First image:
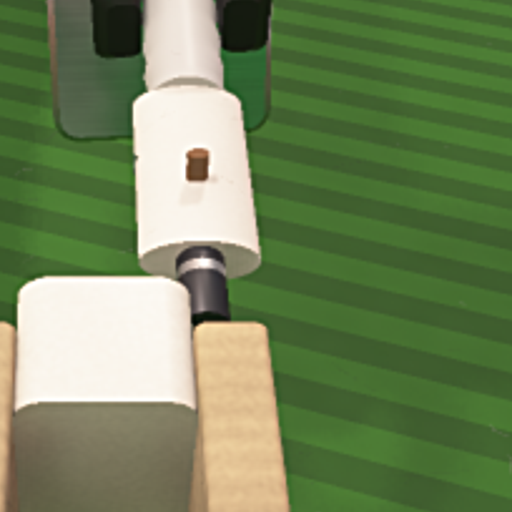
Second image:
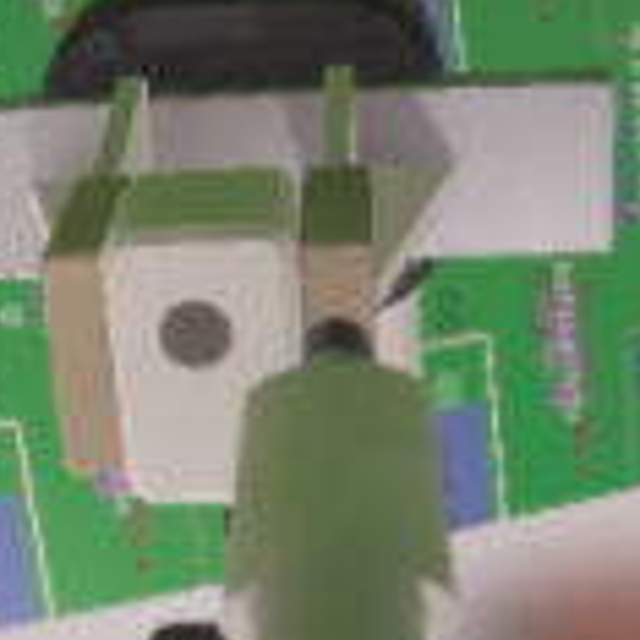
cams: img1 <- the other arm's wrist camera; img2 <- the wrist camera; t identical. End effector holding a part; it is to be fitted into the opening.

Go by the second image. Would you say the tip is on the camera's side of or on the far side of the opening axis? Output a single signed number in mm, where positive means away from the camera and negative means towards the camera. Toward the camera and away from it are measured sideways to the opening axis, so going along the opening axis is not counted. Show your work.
The second image: tip at (337, 348), opening at (195, 335)
The first image: tip at (205, 326), opening at (96, 375)
Let g be the gap along the axis, d the offset away from the second image's camera, and s the offset to the right in the second image
s ≈ 12.4 mm
In the second image it looks -1.1 mm out along the axis: 0.44 g + 0.89 d - 0.09 s = -1.1
In the first image it looks 5.6 mm out along the axis: 0.81 g + 0.58 d + 0.08 s = 5.6
Solving: g = 8.8 mm, d = -4.3 mm
Answer: -4.3

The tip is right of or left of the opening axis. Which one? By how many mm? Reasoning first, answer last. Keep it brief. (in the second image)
Tip at (337, 348), opening at (195, 335)
Gap along the axis ≈ 8.6 mm
Pushed straight in, it lands at (337, 306)
Its miss has a component of 138.0 px right
Scale that way ≈ 11.13 px/mm
Offset = 138.0 / 11.13 = 12.4 mm
Answer: Right, 12.4 mm
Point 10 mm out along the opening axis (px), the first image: (96, 305)
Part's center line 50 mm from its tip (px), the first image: (182, 54)
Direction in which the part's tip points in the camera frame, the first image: [0.00, 0.71, -0.70]
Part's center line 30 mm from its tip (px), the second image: (338, 545)
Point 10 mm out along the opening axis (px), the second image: (186, 386)
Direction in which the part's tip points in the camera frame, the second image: [-0.04, -0.41, 0.91]
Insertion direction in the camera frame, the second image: [-0.04, -0.41, 0.91]
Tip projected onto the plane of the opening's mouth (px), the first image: (210, 387)
